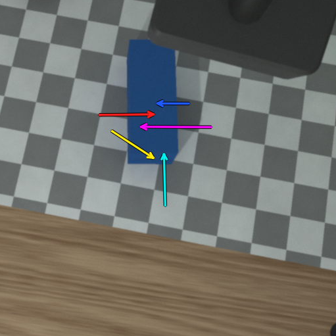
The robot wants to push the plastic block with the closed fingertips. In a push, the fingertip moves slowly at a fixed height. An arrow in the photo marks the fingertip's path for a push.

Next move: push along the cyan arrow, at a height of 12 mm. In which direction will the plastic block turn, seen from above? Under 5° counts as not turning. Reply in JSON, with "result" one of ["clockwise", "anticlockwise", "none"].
{"result": "none"}
